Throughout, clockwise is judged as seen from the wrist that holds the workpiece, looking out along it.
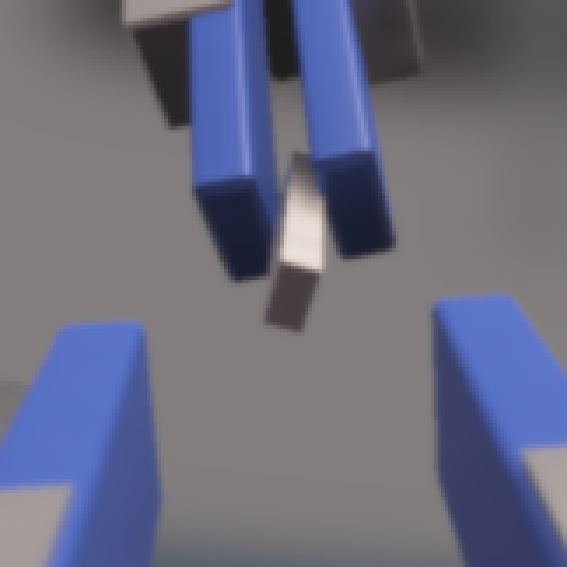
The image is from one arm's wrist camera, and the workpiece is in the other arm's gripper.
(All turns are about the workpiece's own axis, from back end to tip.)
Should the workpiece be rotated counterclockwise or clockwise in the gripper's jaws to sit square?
clockwise
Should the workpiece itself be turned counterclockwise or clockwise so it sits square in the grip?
clockwise
